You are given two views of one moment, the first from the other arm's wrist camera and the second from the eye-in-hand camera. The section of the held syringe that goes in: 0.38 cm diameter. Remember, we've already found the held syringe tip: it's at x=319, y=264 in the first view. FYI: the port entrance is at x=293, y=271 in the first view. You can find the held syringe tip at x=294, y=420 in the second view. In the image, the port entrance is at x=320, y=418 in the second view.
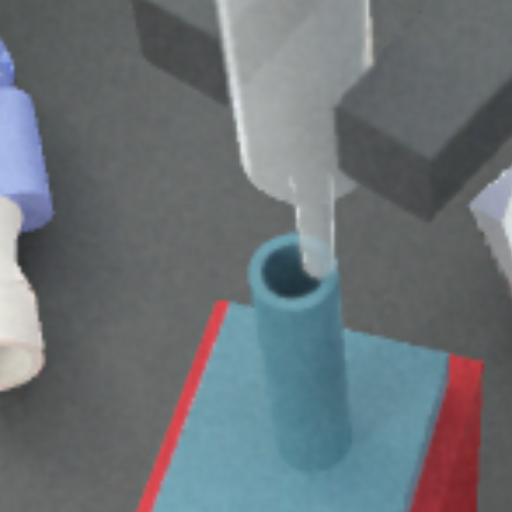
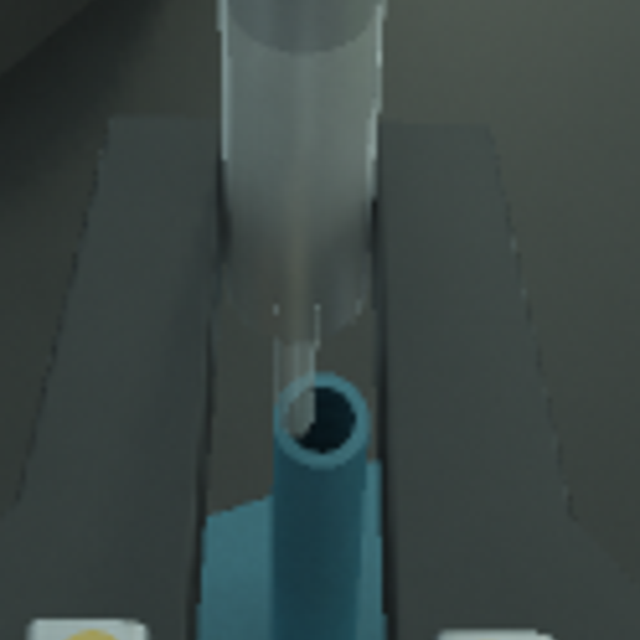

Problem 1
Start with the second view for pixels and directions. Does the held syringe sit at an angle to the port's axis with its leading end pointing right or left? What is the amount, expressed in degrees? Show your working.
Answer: Leading end at x=294, y=420
30 mm back along its center line: x=298, y=192
If it were straight, that would be at x=298, y=192
The difference has a component of 0.0 px left
At about 12.64 px/mm, that's 0.0 / 12.64 = 0.0 mm
Its upper end leans asin(0.0 / 30) = 0° that way
=> 0°
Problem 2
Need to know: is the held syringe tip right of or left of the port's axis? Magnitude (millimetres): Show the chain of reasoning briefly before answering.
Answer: Leading end at x=294, y=420, port at x=320, y=418
Gap along the axis ≈ 1.8 mm
Pushed straight in, it lands at x=294, y=432
Its miss has a component of 26.2 px left
Scale that way ≈ 11.08 px/mm
Offset = 26.2 / 11.08 = 2.4 mm
=> 2.4 mm left
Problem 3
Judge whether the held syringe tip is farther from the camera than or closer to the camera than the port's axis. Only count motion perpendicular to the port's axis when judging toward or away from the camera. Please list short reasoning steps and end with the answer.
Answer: The second view: leading end at x=294, y=420, port at x=320, y=418
The first view: leading end at x=319, y=264, port at x=293, y=271
Let g be the gap along the axis, d the offset away from the second view's camera, and s the offset to the right in the second view
s ≈ -2.4 mm
In the second view it looks -0.2 mm out along the axis: 0.53 g + 0.85 d + 0.01 s = -0.2
In the first view it looks 0.3 mm out along the axis: 0.52 g - 0.62 d + 0.59 s = 0.3
Solving: g = 1.8 mm, d = -1.3 mm
=> Closer
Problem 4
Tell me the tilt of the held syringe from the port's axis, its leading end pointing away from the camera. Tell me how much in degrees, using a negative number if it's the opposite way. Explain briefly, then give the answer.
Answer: If it were straight, the held syringe would be seen about 32° from end-on
It's seen about 32° from end-on
Its upper end leans 32 - 32 = 0°
=> 0
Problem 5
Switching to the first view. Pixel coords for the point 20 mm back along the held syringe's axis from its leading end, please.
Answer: x=308, y=146
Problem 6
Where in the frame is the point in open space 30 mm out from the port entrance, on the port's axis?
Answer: x=271, y=88
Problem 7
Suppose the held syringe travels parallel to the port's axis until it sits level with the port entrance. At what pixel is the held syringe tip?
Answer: x=320, y=274
